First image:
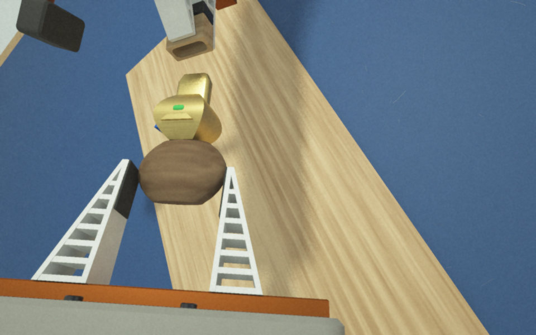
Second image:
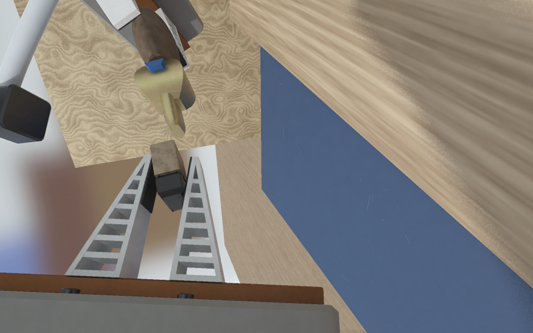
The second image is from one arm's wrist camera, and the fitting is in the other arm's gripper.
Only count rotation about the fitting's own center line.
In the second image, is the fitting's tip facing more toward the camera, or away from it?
toward
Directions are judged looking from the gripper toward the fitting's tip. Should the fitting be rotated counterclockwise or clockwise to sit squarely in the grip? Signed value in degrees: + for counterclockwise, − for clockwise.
-14
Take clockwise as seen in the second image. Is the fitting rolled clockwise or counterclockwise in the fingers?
clockwise
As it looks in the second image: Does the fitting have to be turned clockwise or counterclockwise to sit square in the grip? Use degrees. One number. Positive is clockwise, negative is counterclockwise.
-14
